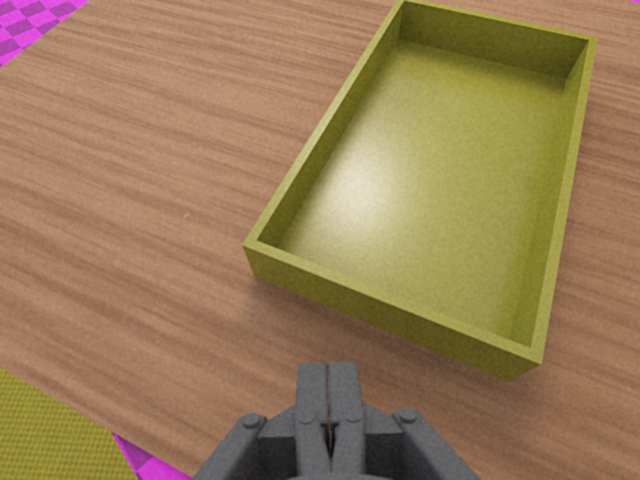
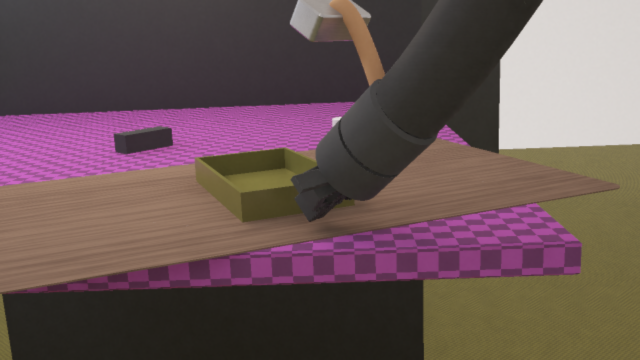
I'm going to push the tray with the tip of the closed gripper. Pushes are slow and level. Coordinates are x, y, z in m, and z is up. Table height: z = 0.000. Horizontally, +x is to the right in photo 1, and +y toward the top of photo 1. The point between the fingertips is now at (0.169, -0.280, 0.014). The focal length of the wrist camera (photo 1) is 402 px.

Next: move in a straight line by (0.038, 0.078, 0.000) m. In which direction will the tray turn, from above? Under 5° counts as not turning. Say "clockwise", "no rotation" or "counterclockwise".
no rotation

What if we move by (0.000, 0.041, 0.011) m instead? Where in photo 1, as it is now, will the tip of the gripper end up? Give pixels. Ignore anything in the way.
(327, 272)

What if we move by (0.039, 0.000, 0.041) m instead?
(479, 363)

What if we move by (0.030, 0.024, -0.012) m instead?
(401, 335)

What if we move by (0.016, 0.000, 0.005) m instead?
(377, 390)
